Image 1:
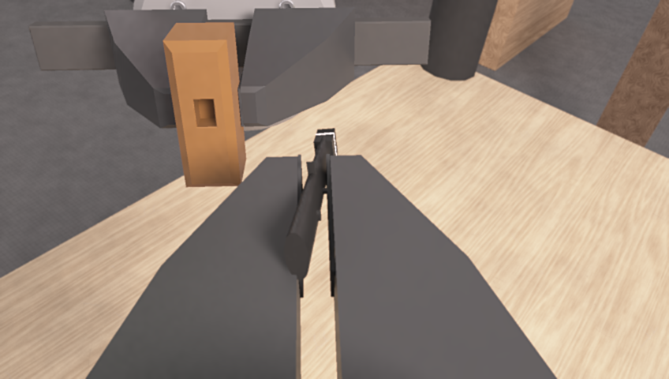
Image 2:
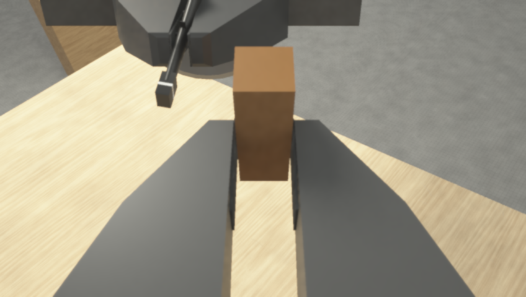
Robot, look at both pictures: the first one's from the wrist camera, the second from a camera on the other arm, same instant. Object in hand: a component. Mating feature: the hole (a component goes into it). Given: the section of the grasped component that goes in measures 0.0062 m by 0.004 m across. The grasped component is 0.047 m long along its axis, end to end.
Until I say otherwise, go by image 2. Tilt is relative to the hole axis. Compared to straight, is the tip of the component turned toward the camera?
No
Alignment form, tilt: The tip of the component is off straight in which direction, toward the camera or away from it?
The tip is off straight by 5° away from the camera.
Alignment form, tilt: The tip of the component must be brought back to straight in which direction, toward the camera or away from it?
The tip must be brought back 5° toward the camera.
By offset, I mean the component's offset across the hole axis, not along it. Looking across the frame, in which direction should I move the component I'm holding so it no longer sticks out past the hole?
To the right.
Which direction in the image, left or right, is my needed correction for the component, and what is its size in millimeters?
Right, 25.7 mm
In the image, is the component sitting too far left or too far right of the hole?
Left
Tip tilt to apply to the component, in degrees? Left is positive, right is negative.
-7°
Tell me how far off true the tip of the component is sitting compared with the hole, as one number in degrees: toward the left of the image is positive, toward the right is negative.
7°
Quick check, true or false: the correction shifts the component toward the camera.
True
